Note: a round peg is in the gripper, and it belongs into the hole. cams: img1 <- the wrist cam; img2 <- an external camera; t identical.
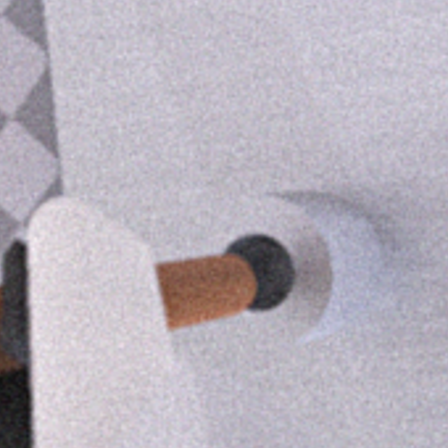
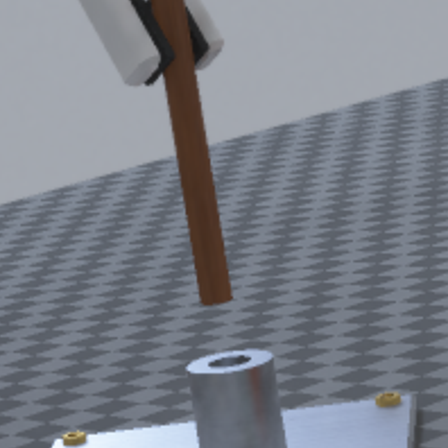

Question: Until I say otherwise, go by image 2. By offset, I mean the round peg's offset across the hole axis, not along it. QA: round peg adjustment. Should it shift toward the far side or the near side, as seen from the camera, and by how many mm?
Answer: Near side, 1 mm
